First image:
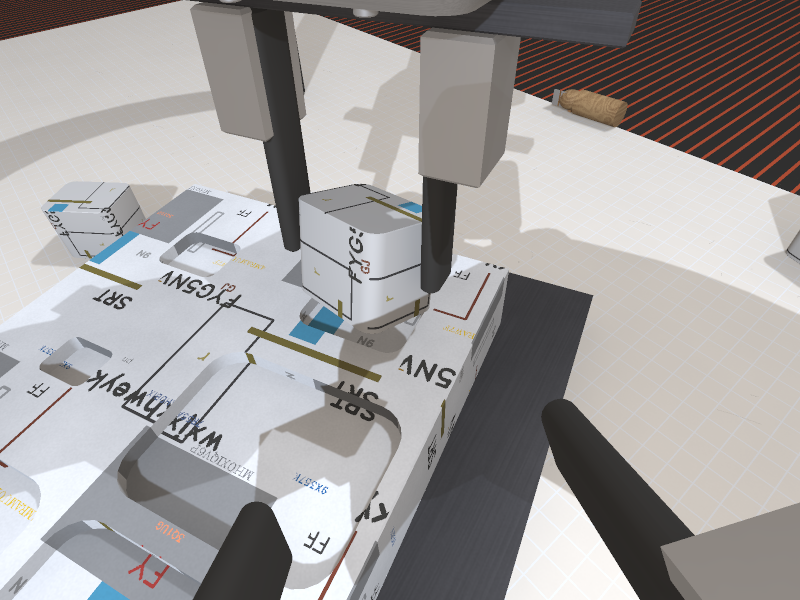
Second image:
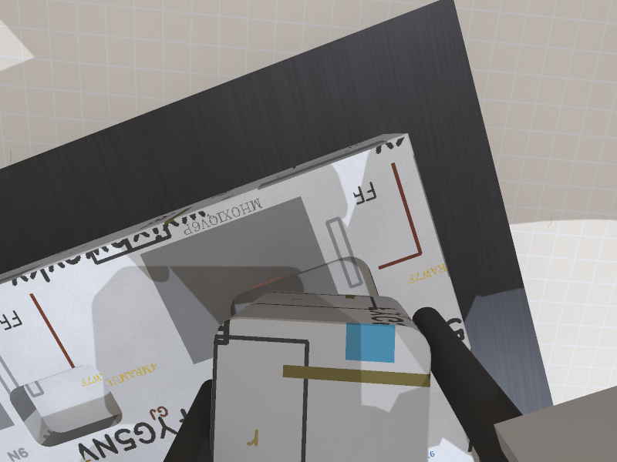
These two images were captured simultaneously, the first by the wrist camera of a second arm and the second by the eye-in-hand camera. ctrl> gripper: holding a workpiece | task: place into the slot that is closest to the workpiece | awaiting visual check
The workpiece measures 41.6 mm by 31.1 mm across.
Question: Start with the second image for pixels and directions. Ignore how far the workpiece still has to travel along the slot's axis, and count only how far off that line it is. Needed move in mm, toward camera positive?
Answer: 2.8 mm
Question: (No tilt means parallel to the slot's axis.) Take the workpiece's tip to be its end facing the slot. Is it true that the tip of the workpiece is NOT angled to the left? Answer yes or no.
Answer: yes
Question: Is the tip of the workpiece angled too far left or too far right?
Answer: Too far right
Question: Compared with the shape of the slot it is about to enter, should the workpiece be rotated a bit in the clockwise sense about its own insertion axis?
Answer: No
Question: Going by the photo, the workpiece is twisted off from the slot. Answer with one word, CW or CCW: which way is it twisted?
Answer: CW
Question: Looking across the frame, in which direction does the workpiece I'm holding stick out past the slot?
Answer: To the right.
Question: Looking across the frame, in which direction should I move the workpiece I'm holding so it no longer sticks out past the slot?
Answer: To the left.
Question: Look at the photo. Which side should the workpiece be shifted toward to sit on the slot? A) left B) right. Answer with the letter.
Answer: A
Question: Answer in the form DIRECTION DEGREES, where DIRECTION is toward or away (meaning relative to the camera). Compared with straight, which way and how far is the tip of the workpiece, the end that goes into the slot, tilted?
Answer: away 15.0
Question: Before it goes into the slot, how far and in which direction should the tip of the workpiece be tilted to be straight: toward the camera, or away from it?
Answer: 15.0° toward the camera
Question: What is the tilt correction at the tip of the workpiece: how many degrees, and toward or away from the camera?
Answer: 15.0° toward the camera
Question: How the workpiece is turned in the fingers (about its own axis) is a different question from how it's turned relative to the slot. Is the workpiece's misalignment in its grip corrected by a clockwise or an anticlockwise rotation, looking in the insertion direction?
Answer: Anticlockwise
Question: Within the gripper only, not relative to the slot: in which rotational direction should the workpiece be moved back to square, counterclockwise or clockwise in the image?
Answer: Counterclockwise
